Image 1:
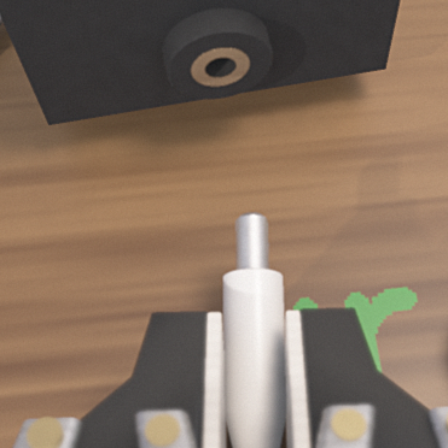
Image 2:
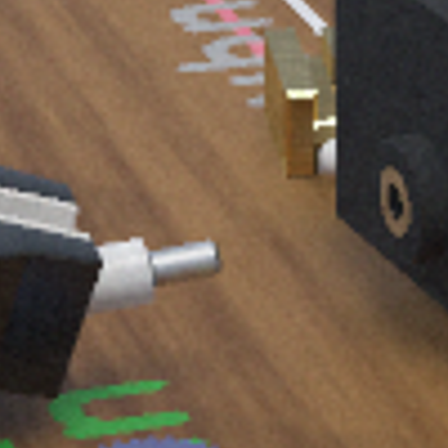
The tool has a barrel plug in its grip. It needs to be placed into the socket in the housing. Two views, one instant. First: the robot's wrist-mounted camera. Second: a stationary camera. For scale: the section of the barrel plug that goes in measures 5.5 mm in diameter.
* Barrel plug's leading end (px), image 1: [251, 216]
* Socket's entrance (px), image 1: [220, 67]
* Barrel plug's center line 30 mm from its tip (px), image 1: [255, 392]
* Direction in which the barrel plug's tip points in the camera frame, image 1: [-0.03, -0.93, 0.36]
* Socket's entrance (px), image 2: [394, 201]
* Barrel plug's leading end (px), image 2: [218, 256]
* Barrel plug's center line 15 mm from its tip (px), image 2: [120, 276]
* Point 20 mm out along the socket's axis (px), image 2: [274, 221]
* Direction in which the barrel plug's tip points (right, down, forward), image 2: [0.94, -0.19, 0.27]
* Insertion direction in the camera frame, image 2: [0.87, -0.16, 0.46]
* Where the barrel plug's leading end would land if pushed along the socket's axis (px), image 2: [394, 227]
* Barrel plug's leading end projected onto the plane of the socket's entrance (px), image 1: [221, 81]
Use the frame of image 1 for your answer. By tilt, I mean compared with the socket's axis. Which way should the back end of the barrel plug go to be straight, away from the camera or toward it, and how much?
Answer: Toward the camera, 5 degrees.
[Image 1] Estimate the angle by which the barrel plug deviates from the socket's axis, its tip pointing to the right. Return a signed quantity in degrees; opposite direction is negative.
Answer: 10
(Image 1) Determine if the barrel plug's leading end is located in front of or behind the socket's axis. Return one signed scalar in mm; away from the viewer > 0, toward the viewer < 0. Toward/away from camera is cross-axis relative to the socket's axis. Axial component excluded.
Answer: 4
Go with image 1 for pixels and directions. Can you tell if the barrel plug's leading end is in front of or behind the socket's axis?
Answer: Behind
